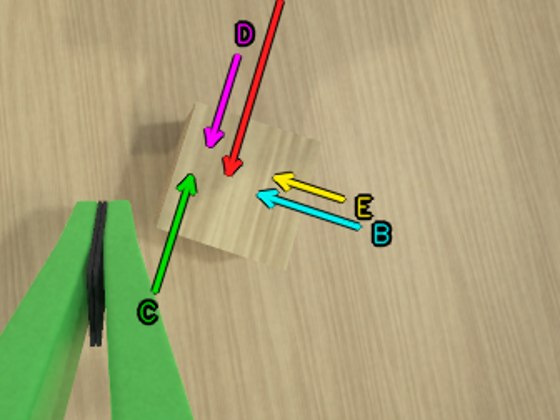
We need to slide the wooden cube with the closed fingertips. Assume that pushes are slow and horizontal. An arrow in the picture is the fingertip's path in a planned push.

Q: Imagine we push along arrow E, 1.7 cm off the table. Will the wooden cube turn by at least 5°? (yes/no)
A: yes
